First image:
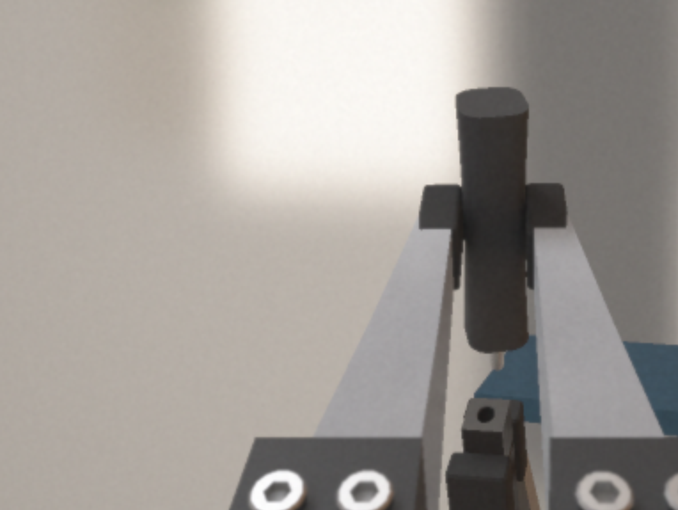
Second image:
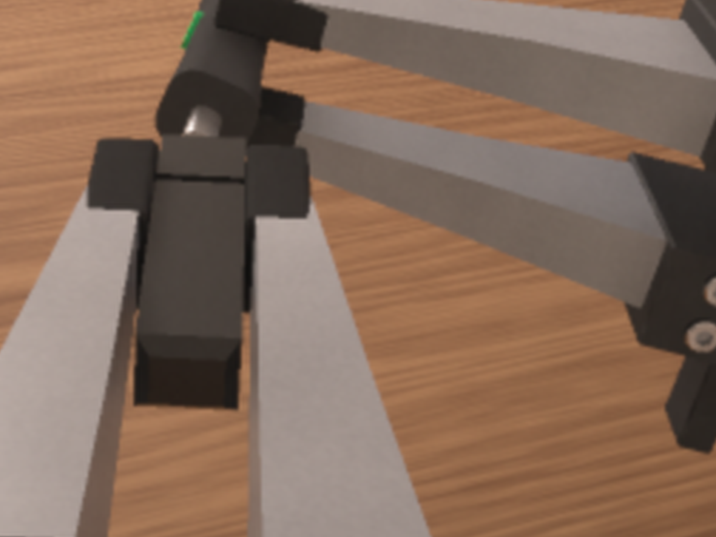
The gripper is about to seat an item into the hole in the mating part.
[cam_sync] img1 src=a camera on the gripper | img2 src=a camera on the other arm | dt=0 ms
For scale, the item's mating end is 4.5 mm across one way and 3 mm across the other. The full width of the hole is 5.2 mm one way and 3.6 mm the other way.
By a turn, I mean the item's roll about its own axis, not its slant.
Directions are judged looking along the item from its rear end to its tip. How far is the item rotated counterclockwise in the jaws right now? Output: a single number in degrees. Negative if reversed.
10.8
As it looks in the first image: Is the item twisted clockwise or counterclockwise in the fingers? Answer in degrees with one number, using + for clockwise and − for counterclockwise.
-10.8
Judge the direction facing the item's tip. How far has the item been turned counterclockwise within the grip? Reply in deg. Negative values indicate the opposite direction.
-10.8
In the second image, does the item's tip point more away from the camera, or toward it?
toward
